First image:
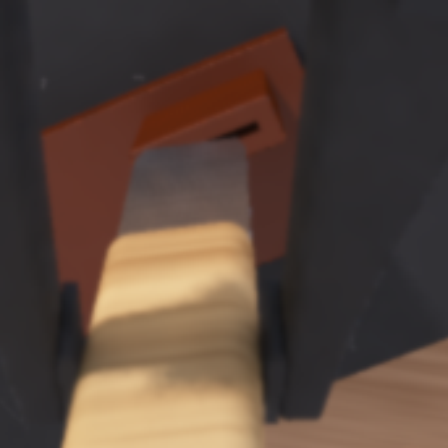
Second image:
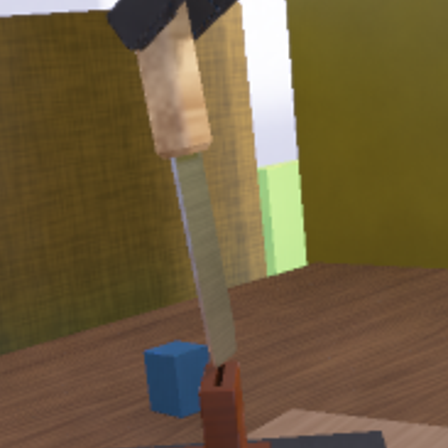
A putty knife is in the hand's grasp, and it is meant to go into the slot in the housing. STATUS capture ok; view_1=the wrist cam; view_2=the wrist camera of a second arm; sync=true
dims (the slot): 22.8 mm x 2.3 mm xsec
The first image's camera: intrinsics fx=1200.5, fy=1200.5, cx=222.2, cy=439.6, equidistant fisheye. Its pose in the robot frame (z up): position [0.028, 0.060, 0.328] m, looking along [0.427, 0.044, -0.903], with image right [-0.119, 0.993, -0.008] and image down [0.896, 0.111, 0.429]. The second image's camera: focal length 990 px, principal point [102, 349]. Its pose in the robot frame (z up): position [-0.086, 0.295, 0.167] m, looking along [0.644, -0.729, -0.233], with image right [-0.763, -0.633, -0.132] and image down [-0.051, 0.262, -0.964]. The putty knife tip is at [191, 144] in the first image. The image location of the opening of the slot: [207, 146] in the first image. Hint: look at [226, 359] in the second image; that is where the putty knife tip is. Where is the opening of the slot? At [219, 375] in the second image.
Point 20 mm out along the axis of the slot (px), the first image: [205, 167]
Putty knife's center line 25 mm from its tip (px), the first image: [187, 184]
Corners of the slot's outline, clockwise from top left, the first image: [153, 163], [256, 120], [261, 130], [158, 173]
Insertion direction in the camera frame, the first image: [0.01, -0.43, 0.90]
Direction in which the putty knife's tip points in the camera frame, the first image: [0.00, -0.51, 0.86]
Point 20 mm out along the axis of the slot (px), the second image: [212, 309]
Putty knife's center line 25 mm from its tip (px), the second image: [210, 277]
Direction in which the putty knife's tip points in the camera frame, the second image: [0.21, 0.96, 0.19]
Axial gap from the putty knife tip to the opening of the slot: 4.0 mm
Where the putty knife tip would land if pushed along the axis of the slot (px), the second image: [227, 372]
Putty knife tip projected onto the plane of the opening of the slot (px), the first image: [192, 141]

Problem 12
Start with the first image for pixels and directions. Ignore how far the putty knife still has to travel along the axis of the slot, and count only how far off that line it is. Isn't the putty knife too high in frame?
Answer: Yes

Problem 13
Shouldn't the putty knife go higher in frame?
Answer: No

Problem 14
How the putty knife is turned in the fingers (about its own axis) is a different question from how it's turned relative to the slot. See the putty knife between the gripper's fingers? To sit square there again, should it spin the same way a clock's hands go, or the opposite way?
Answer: It should spin the same way as a clock's hands, by 8°.

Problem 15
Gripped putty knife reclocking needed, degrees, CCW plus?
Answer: -8°

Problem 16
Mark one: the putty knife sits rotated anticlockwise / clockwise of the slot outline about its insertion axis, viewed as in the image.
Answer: clockwise

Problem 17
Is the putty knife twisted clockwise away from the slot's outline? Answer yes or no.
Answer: Yes

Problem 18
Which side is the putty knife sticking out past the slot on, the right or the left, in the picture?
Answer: left

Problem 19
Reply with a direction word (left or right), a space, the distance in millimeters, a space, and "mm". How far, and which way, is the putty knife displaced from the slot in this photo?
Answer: left 3.1 mm

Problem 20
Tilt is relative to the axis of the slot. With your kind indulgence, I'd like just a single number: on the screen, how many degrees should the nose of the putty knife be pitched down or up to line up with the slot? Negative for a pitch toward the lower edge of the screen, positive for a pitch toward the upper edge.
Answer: -5°

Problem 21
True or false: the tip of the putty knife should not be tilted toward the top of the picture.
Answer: True

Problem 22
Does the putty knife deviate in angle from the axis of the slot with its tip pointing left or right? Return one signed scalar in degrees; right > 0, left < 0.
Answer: 0

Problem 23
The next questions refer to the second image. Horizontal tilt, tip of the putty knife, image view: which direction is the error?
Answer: Right

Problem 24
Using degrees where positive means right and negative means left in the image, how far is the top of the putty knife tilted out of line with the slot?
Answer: -5°

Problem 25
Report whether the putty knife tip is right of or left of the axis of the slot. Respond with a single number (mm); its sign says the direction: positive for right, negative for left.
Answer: 2.5
